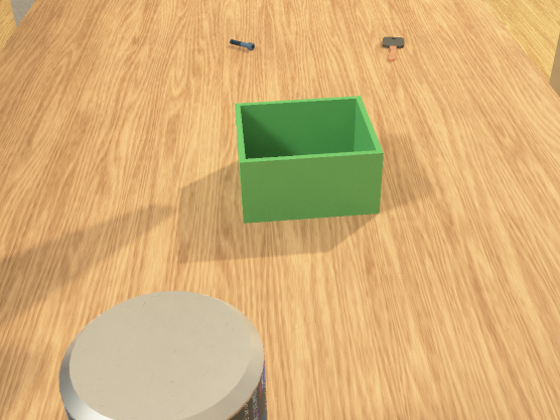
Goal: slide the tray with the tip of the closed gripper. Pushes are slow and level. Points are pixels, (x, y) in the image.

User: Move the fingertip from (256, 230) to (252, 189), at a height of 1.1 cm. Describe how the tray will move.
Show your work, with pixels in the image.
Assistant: In the image, it goes mostly up.
The center of mass is at (304, 162). Projected to the push's height, it's at (304, 172).
The push's line passes left of the center of mass.
Pushing up, left of the center of mass, turns it clockwise.
Answer: It slides, and turns clockwise by about 30° (seen from above).
